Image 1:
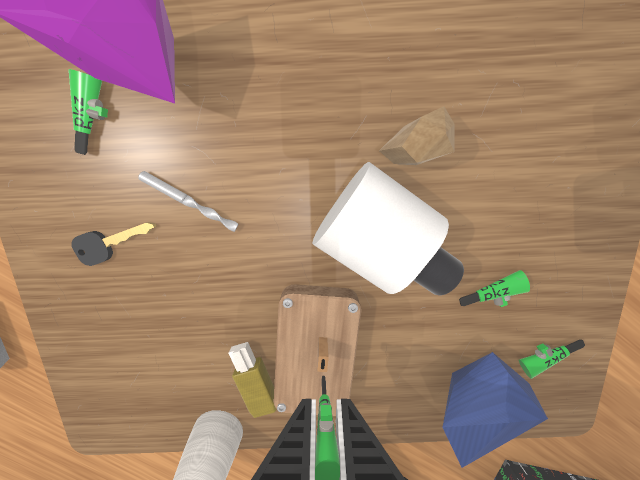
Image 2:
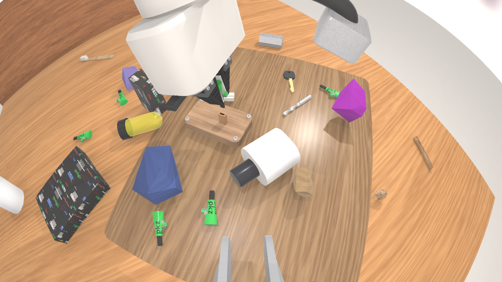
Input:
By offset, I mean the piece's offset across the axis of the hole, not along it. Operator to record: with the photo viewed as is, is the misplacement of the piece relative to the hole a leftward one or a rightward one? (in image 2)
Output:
Rightward

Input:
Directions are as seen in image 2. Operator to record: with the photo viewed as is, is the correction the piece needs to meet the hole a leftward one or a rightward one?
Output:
Leftward

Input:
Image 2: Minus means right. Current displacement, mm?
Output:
-2.1 mm

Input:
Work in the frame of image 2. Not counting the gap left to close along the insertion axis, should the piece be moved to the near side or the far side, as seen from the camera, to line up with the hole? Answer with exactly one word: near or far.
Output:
far

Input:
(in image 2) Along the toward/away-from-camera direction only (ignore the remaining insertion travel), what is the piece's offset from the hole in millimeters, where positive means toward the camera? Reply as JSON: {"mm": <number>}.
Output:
{"mm": 1.3}

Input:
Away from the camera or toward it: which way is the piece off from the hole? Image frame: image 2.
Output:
toward
